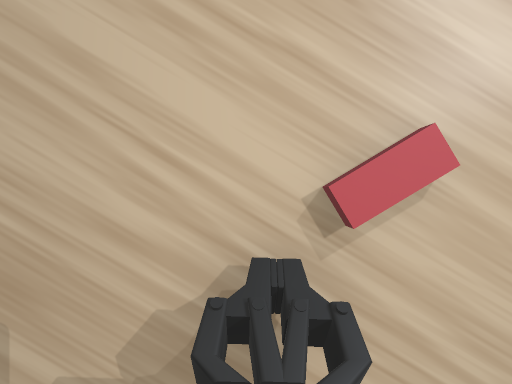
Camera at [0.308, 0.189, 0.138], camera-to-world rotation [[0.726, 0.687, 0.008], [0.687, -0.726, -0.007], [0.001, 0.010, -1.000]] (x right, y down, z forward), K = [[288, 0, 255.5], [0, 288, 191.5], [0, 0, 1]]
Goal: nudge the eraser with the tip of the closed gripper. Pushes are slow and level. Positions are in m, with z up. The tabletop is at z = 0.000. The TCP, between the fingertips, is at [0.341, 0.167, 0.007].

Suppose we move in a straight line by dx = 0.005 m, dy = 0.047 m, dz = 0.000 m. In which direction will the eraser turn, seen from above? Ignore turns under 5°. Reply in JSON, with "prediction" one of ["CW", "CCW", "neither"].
{"prediction": "neither"}

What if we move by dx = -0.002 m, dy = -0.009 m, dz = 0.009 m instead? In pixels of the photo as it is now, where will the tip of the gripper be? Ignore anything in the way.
[258, 291]
